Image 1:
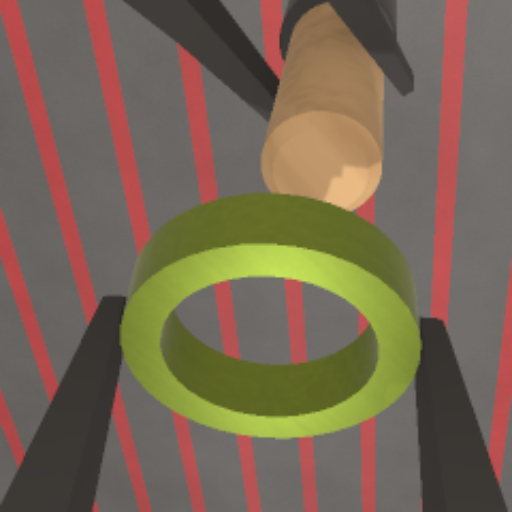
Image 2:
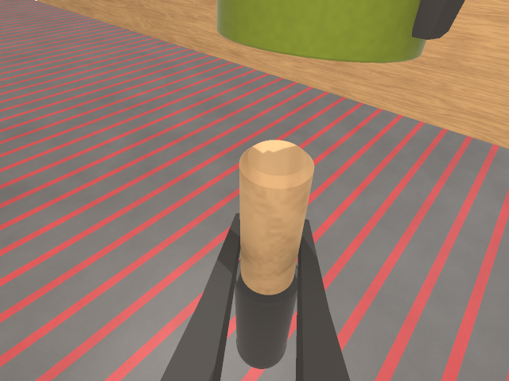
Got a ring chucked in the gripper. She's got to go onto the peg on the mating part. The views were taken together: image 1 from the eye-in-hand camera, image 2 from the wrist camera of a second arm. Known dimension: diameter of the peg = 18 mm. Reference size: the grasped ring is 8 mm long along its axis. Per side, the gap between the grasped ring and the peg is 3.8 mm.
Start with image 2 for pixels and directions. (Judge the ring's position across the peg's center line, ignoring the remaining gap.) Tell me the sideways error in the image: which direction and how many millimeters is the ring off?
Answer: Right, 5.0 mm

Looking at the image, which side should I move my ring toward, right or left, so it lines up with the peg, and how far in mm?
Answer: Left, 5.0 mm

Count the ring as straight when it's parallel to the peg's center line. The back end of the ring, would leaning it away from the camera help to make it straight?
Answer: No

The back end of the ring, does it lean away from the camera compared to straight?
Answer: Yes

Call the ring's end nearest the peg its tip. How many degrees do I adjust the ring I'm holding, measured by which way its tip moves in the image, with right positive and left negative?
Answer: 2°

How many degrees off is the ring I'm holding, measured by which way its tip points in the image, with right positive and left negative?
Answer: -2°
